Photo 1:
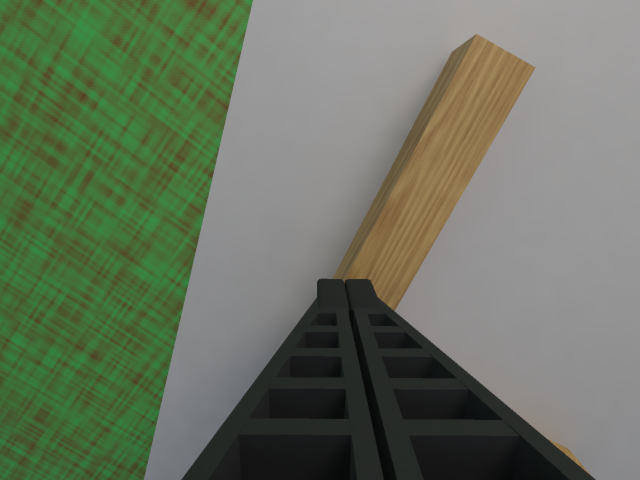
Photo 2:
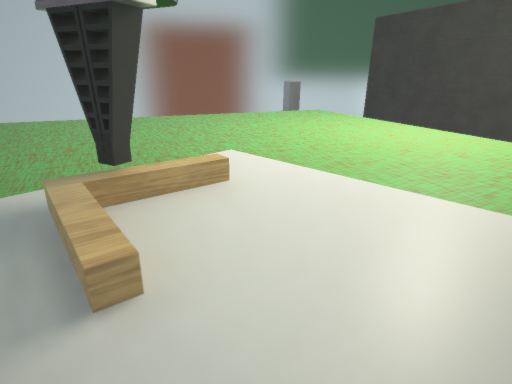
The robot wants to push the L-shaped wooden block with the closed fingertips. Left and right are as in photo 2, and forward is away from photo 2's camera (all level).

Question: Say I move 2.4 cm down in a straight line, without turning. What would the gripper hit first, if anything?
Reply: The L-shaped wooden block
